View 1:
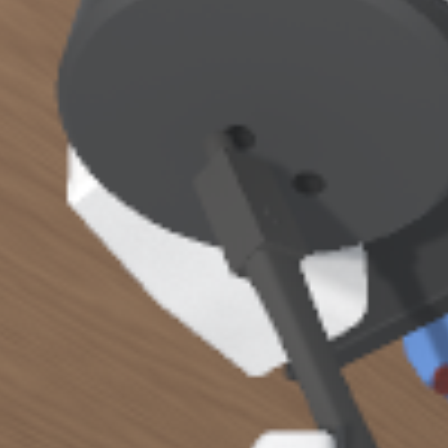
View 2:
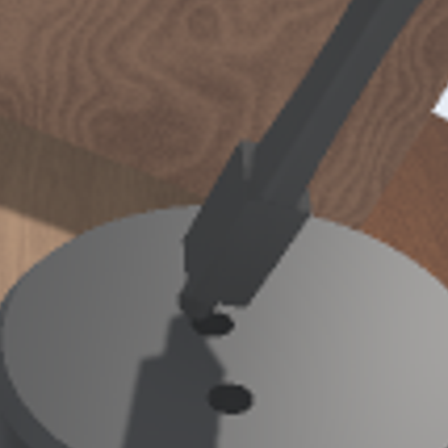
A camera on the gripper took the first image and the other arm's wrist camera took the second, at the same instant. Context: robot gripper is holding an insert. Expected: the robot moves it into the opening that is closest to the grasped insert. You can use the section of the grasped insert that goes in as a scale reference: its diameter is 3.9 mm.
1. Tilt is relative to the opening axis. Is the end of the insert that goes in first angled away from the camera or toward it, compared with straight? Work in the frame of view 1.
away

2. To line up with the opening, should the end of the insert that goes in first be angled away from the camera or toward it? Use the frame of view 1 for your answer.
toward

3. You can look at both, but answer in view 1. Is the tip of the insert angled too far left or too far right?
Too far left

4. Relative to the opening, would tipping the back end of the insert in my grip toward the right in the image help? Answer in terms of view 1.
No

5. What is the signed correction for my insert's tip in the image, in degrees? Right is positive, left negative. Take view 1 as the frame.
24.4°

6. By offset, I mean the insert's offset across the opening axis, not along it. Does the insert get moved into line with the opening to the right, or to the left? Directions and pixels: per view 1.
right

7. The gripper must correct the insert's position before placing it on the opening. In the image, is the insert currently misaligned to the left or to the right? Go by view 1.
To the left

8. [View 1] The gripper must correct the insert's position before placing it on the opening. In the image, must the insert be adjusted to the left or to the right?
To the right
